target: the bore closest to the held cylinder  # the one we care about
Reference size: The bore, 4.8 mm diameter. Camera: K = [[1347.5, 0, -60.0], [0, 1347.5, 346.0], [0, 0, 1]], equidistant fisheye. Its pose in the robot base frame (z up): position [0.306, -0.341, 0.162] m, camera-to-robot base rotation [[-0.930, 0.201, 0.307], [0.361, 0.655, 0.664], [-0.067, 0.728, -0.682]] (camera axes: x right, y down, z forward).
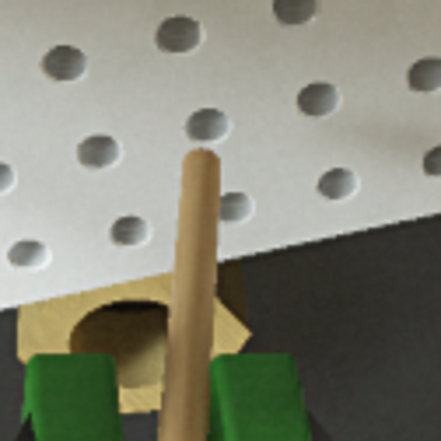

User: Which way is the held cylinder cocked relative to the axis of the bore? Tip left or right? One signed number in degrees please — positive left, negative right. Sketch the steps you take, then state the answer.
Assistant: Tip at (201, 162)
30 mm back along its center line: (189, 353)
If it were straight, that would be at (225, 372)
The difference has a component of 33.8 px left
At about 11.12 px/mm, that's 33.8 / 11.12 = 3.0 mm
Its rear end leans asin(3.0 / 30) = 6° that way, so its tip points right
=> -6
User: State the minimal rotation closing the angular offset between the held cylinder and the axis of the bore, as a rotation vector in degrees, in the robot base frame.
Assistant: [-6, -5, 0]
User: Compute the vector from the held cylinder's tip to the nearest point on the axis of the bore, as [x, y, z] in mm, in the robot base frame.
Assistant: [-0.7, 4.1, 0.0]
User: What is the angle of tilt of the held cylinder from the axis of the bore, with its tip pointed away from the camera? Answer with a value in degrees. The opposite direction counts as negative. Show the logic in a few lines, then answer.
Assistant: Tip at (201, 162)
30 mm back along its center line: (189, 353)
If it were straight, that would be at (225, 372)
The difference has a component of 20.8 px closer to the camera
At about 7.53 px/mm, that's 20.8 / 7.53 = 2.8 mm
Its rear end leans asin(2.8 / 30) = 5° that way, so its tip points farther from the camera
=> 5
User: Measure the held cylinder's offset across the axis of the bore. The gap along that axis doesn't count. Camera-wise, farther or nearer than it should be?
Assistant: Nearer
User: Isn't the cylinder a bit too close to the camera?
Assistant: Yes
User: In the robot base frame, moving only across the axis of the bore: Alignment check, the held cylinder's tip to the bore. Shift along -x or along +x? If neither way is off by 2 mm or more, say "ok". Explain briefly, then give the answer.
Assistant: Move right ≈ 1.2 mm, along [-0.99, 0.14, 0.00]
Move farther from the camera ≈ 3.9 mm, along [0.14, 0.99, 0.00]
x: 1.2 × -0.99 + 3.9 × 0.14 = -0.6 mm
=> ok
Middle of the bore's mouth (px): (208, 127)
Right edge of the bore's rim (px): (229, 124)
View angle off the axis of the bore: 38 deg
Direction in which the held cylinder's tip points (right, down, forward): [0.19, -0.67, 0.72]
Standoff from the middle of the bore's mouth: 11.0 mm
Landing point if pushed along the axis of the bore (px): (194, 100)
